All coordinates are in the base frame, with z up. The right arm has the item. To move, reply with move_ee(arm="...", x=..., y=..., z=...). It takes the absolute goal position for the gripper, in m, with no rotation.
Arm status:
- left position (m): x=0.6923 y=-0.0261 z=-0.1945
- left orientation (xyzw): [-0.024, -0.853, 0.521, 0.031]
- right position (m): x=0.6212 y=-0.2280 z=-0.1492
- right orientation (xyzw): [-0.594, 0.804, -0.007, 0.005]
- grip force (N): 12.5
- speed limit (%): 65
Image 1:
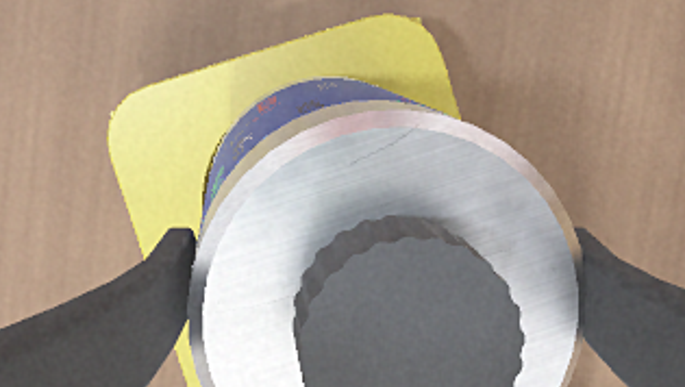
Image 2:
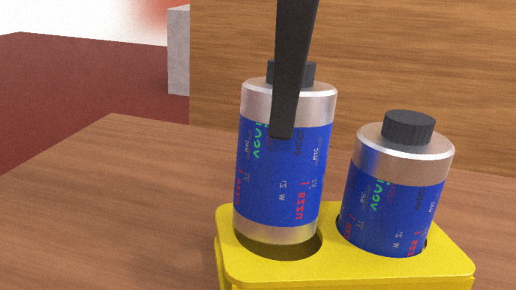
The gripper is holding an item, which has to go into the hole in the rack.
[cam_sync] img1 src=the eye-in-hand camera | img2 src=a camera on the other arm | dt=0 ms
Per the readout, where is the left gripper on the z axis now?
-0.1945 m
